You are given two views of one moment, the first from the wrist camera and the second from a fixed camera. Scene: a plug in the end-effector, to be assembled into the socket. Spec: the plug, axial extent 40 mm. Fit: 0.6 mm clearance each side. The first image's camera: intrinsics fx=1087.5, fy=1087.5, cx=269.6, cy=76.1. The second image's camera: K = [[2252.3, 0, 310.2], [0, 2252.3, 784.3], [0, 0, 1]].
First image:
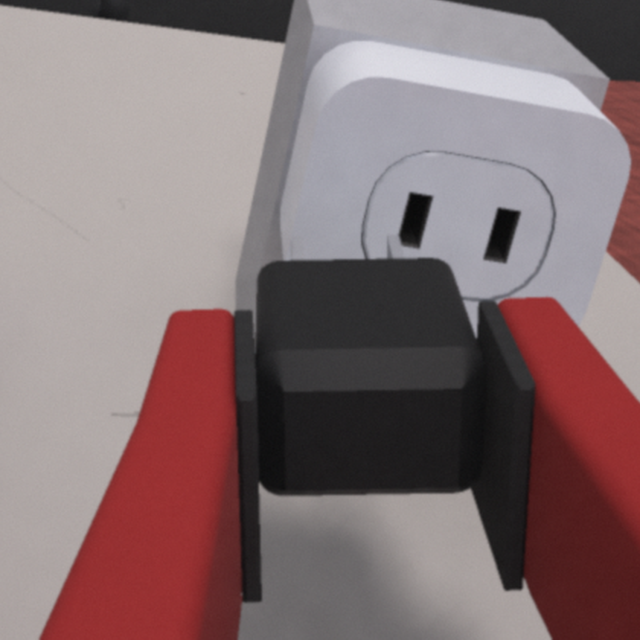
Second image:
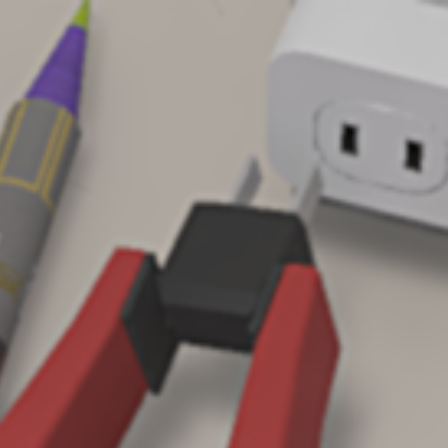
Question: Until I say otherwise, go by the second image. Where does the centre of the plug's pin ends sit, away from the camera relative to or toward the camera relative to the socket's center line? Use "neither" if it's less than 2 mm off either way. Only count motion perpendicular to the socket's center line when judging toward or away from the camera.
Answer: Away

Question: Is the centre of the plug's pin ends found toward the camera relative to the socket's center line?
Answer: No

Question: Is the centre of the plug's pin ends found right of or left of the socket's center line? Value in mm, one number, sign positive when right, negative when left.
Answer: -14.9

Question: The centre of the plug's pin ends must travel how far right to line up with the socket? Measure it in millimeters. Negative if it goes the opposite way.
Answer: 14.9

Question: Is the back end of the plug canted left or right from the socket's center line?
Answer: Left

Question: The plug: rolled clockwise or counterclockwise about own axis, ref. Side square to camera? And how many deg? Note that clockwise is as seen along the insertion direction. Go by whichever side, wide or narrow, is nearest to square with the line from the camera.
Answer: Counterclockwise, 29 degrees

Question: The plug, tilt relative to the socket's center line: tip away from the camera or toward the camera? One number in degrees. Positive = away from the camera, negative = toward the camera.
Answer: 0

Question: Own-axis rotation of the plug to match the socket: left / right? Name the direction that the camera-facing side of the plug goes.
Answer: Right
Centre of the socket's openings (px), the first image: (458, 228)
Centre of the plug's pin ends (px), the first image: (344, 256)
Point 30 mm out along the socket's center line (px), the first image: (510, 341)
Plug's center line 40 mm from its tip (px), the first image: (372, 439)
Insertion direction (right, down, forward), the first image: [-0.03, -0.30, 0.95]
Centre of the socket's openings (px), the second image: (381, 147)
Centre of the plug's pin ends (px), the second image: (287, 168)
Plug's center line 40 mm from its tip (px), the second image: (213, 329)
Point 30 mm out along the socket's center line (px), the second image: (333, 268)
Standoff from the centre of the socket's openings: 7.4 mm
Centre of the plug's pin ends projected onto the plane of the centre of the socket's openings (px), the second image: (299, 140)
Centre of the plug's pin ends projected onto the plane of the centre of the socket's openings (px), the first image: (339, 232)

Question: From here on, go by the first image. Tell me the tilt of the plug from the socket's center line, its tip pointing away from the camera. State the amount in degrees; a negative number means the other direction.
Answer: 1
